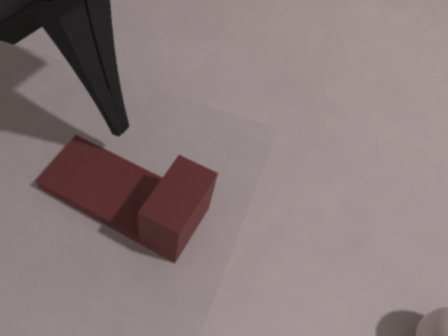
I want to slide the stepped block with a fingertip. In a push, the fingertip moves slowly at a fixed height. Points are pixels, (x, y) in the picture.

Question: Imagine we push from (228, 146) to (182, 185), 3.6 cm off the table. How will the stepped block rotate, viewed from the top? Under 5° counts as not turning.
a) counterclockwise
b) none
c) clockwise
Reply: c
